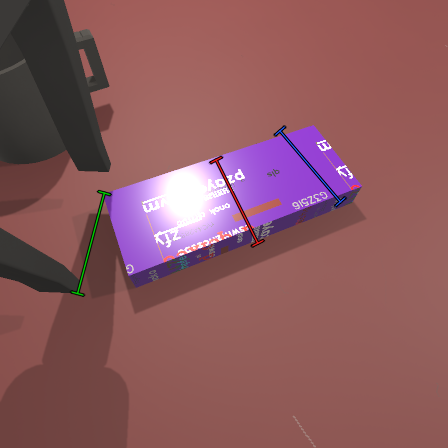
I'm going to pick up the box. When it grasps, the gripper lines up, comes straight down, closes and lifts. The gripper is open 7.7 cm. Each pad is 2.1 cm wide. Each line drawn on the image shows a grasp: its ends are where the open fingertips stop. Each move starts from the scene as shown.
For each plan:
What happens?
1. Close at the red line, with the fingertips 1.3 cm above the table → It's held firmly, and lifts cleanly.
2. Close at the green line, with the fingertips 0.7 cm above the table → A finger catches its edge, and pushes it aside.
